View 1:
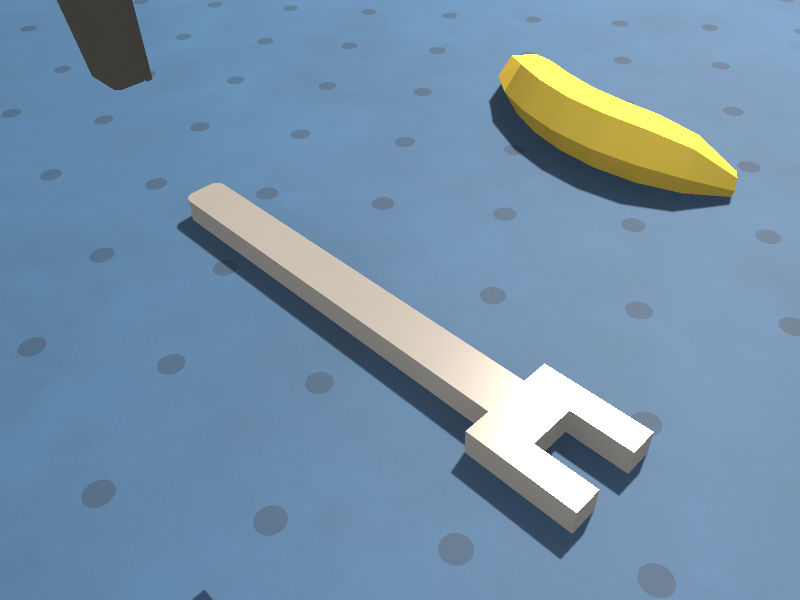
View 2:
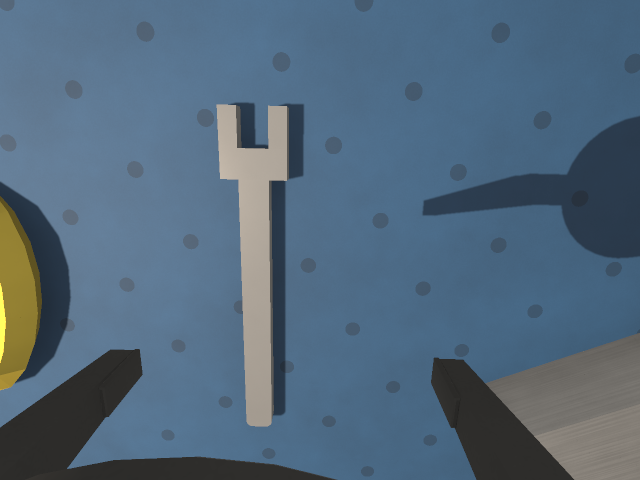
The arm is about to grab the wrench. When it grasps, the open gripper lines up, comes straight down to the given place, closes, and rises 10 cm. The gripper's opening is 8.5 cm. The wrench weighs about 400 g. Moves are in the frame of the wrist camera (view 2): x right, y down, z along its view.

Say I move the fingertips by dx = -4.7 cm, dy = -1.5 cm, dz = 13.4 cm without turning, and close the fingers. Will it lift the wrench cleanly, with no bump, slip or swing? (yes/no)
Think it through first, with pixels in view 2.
Open fingertips: (171, 270) and (297, 273)
Their height above the table: 0.4 cm
Way in: clear.
The fingers overlap it by 0.7 cm from their tips.
Width at the pads: 1.8 cm
Once gripped, the pads press on it head-on.
Weight: about 400 g
Center of mass: (257, 267), 0.4 cm horizontally from the middle of where it's gripped
The pads can hold that.
Answer: yes

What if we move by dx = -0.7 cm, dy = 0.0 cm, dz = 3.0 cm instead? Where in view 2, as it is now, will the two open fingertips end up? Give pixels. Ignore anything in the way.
(162, 334) and (388, 340)

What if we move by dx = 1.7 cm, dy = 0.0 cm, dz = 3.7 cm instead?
(229, 329) and (444, 335)

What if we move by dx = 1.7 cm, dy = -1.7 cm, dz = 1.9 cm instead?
(218, 293) and (464, 300)
